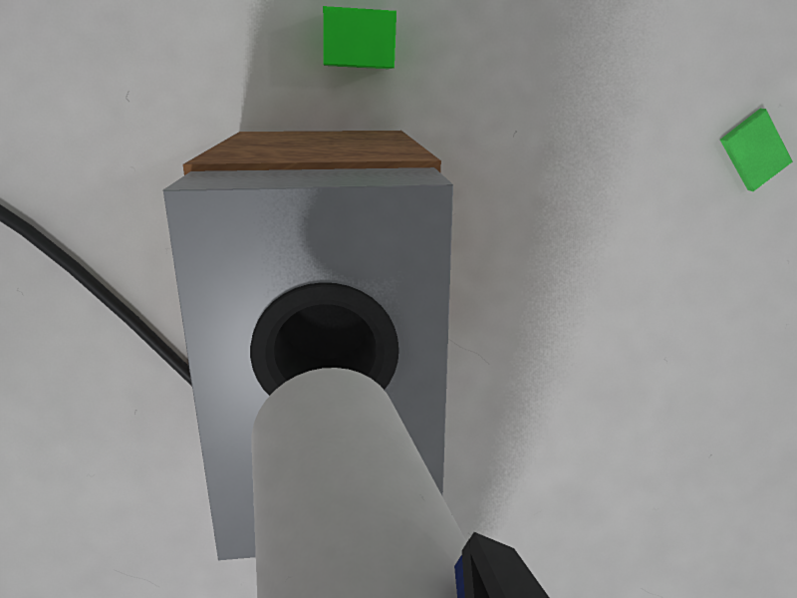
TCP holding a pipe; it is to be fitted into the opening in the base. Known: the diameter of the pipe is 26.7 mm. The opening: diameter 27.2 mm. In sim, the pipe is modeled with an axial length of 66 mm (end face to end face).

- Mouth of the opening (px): [325, 354]
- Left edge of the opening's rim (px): [273, 354]
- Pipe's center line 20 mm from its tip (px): [345, 502]
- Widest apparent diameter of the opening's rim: 103 px
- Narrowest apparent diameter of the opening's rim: 92 px
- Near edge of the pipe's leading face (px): [327, 368]
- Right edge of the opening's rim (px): [376, 355]
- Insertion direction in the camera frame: [-0.11, -0.36, 0.93]
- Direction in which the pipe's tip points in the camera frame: [-0.26, -0.29, 0.92]
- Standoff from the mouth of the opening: 47.1 mm
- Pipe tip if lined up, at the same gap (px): [322, 467]
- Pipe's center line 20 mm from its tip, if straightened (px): [325, 511]
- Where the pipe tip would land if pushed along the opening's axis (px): [328, 329]
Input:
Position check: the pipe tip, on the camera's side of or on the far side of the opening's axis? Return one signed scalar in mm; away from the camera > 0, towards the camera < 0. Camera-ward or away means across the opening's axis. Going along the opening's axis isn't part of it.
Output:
-7.2
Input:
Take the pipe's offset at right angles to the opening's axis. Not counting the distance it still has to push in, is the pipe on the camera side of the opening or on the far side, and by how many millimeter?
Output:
On the camera side, 7.2 mm.
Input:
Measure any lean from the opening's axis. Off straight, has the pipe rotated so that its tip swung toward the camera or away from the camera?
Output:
Away from the camera
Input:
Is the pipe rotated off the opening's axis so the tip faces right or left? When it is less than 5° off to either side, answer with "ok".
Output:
Left
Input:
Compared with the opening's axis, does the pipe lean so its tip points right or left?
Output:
Left
